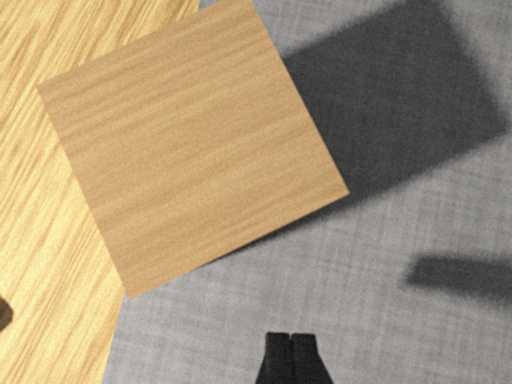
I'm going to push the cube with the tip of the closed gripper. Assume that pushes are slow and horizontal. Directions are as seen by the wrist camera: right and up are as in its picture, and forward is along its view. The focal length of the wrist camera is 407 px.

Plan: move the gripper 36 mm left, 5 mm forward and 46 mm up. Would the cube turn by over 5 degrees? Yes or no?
Yes

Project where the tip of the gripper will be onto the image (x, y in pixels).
(165, 186)

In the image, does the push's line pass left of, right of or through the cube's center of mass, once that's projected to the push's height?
Left of it

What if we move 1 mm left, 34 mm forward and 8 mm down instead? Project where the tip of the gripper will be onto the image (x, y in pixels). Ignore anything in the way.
(278, 333)

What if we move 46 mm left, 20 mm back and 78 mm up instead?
(101, 47)

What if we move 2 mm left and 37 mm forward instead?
(277, 309)
